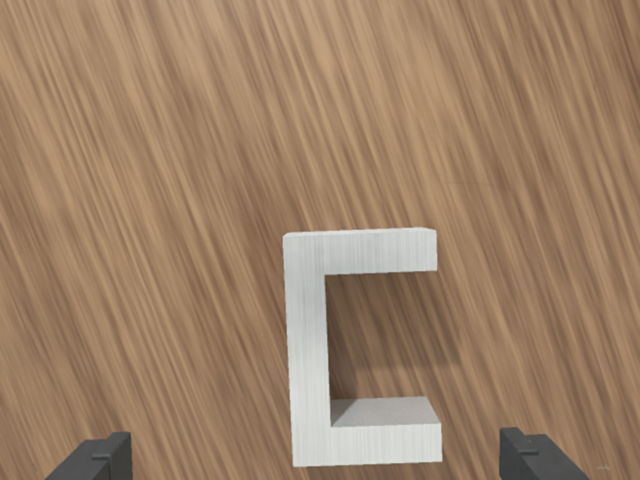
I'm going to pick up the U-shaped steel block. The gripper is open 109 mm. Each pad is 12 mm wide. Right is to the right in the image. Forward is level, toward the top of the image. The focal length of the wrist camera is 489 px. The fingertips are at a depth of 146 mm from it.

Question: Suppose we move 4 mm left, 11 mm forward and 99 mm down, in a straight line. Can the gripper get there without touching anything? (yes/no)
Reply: no
